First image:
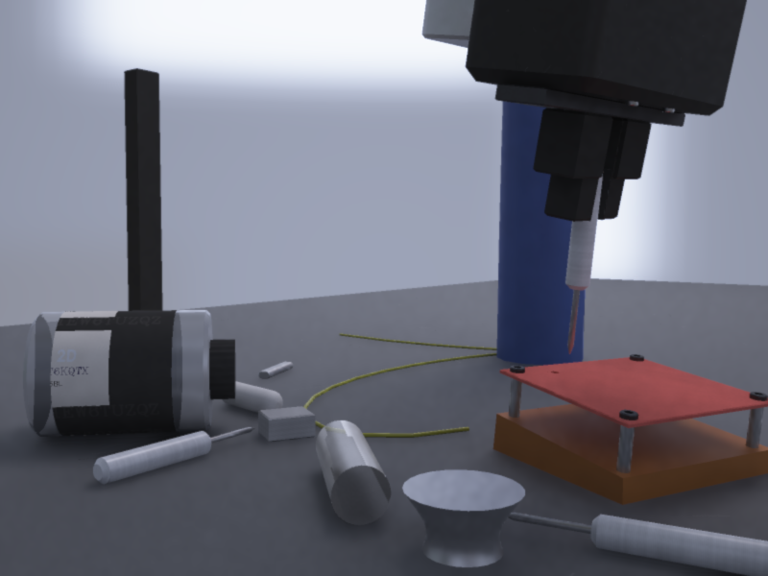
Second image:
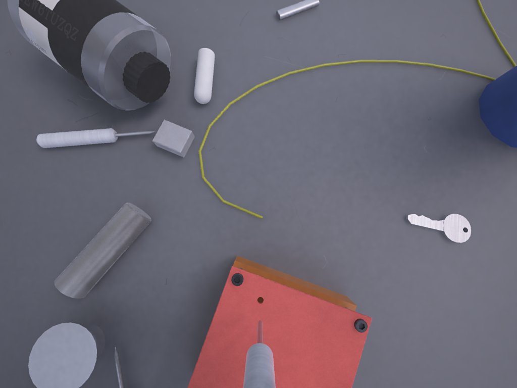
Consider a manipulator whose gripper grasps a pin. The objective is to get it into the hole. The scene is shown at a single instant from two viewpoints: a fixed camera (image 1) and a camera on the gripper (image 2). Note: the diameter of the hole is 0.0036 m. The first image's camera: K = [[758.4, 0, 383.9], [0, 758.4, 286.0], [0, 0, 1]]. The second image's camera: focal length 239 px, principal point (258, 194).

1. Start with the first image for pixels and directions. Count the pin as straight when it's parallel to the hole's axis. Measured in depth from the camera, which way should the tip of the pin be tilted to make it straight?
Toward the camera
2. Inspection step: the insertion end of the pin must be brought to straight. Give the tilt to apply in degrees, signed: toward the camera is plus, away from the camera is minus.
3°
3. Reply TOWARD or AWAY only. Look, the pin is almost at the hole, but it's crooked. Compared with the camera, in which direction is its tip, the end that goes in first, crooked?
AWAY
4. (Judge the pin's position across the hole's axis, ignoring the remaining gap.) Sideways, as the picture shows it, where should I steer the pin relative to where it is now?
Further left
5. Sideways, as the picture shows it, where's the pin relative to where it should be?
Too far right
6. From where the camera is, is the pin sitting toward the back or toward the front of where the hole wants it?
front
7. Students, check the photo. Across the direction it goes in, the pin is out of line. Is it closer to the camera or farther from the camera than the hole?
Closer
